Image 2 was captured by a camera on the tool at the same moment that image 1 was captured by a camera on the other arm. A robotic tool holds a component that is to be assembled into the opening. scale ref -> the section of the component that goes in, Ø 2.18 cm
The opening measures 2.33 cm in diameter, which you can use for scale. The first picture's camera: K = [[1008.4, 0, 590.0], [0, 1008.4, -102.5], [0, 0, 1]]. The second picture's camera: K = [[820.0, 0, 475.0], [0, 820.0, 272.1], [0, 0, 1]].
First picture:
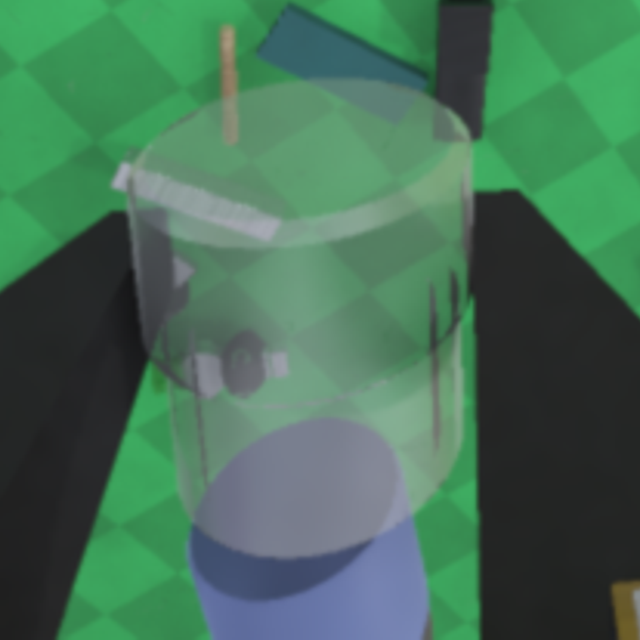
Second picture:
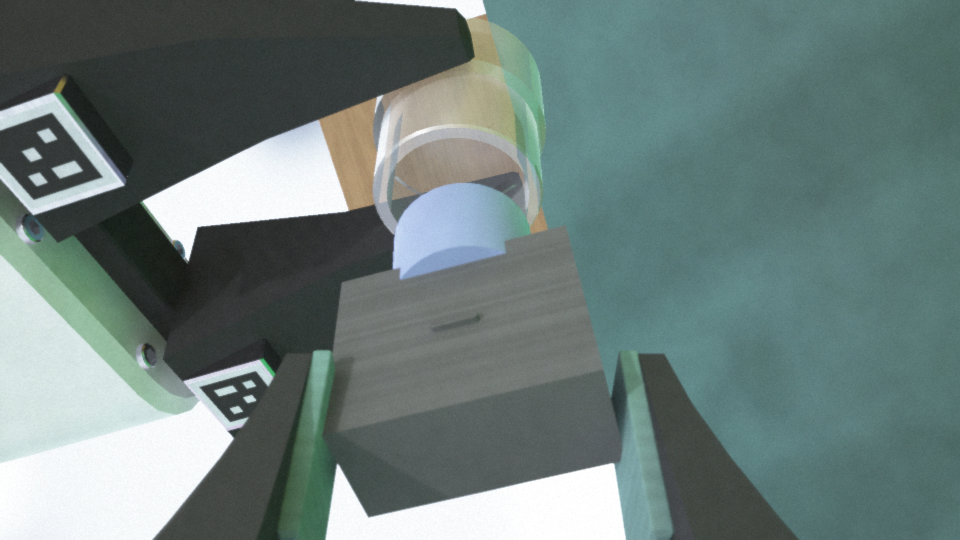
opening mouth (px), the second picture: (457, 197)
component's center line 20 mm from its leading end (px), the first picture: (331, 634)

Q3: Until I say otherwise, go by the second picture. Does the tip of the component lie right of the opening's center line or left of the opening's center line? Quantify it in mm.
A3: right, 0.9 mm

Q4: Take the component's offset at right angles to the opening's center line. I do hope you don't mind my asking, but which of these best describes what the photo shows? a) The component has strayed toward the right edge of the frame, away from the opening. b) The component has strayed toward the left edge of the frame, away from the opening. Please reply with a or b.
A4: a
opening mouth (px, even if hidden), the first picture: (324, 441)
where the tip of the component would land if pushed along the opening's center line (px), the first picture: (291, 445)
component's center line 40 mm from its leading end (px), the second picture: (476, 422)

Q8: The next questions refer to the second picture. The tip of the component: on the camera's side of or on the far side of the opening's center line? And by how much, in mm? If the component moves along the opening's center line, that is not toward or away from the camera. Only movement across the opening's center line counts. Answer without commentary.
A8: far side, 3.1 mm

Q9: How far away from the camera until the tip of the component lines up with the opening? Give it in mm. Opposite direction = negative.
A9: -3.1
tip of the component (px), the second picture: (462, 239)
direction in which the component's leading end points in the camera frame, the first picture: [-0.10, -0.94, -0.34]
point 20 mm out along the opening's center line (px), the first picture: (335, 599)

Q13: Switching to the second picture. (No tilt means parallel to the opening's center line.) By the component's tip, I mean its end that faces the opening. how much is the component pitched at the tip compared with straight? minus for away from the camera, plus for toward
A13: -8°

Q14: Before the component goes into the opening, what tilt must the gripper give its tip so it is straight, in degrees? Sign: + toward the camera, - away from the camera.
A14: +8°

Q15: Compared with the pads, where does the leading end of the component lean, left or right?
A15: left
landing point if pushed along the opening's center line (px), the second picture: (463, 212)
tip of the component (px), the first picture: (295, 500)
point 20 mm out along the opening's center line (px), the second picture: (455, 283)

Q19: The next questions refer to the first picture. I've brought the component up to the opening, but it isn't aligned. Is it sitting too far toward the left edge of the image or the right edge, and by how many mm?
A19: The left edge, 3.2 mm
